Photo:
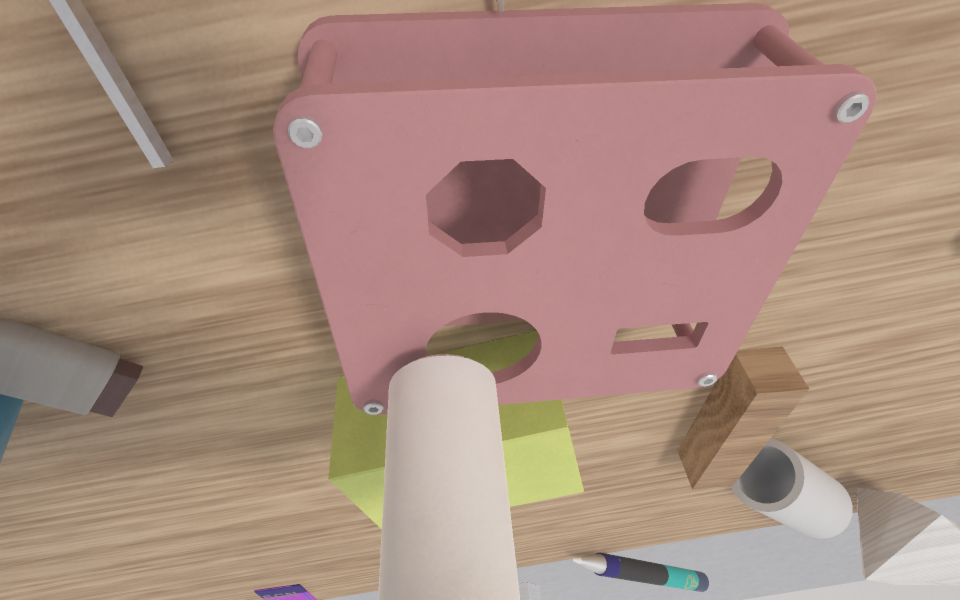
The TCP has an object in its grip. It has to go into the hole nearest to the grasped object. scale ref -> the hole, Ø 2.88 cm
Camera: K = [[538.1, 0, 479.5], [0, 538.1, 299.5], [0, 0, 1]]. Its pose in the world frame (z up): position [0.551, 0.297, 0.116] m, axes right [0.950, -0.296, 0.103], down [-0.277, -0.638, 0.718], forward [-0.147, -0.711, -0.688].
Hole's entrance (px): (483, 352)
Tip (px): (442, 381)
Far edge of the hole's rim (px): (485, 385)
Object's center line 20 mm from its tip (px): (444, 456)
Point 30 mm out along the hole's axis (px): (499, 465)
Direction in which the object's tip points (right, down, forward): [-0.07, -0.72, 0.69]
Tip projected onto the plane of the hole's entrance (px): (441, 370)
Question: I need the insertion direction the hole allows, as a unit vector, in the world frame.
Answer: [0.00, 0.00, -1.00]
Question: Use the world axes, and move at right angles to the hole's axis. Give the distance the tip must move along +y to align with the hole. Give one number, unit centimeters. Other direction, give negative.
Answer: +0.25
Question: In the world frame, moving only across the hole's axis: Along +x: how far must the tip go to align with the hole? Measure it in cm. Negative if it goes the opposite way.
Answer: +1.18
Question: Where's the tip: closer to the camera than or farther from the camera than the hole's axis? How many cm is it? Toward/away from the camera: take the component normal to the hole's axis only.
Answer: 0.55 cm farther
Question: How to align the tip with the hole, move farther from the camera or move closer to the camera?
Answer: Closer
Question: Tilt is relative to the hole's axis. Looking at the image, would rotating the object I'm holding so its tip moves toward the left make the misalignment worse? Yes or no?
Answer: No
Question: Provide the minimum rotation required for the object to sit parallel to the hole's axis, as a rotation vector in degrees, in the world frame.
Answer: [0, 2, 0]
